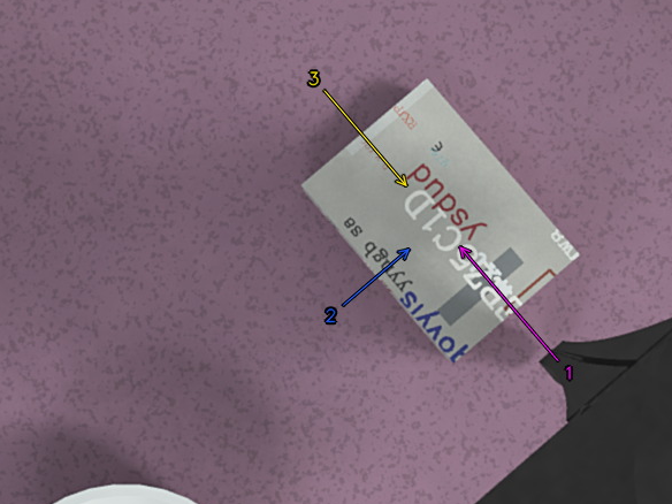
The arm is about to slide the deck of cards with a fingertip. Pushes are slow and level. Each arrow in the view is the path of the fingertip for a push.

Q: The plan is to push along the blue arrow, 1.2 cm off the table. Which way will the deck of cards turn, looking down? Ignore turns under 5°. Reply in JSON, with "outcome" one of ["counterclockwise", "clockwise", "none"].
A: {"outcome": "none"}
